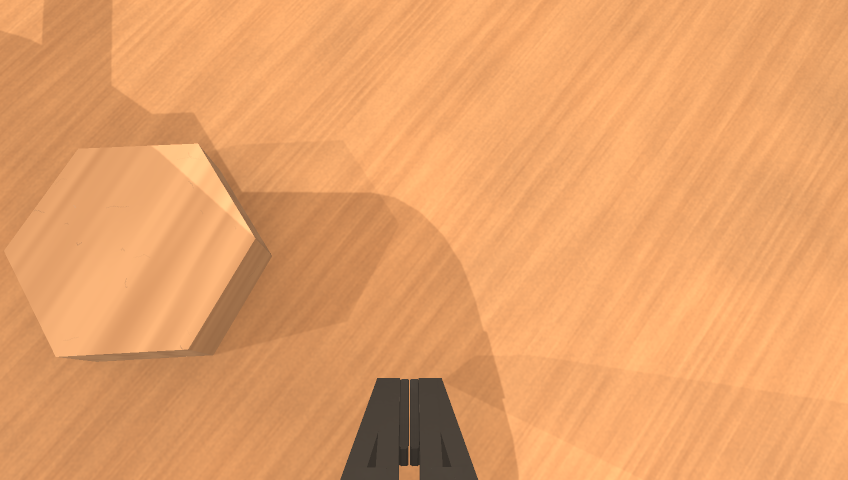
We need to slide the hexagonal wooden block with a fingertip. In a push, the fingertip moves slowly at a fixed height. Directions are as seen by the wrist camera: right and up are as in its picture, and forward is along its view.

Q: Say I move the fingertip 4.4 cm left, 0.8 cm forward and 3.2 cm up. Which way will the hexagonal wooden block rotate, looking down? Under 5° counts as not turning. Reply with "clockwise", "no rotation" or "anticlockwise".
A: anticlockwise
